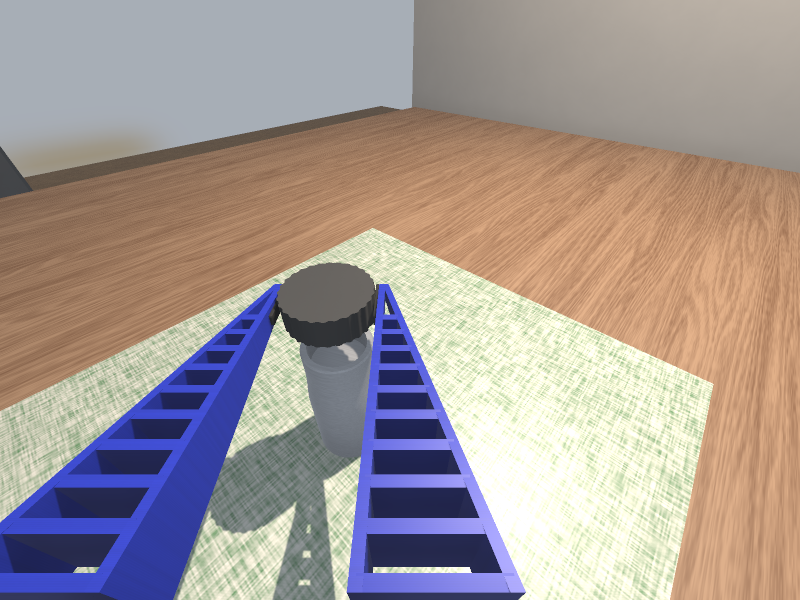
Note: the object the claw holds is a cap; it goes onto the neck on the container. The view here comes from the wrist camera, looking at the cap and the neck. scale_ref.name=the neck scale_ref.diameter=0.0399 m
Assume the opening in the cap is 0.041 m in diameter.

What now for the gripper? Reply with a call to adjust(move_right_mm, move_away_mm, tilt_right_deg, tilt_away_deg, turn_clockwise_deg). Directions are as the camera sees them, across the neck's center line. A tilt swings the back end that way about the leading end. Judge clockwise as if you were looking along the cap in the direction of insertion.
adjust(0.2, 0.0, 0, 0, 0)
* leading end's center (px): [331, 313]
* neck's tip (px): [336, 343]
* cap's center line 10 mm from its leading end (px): [328, 298]
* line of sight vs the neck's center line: 43°
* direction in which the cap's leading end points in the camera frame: [0.00, 0.76, 0.65]
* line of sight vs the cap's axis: 48°
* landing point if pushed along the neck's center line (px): [336, 343]
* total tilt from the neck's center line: 0°
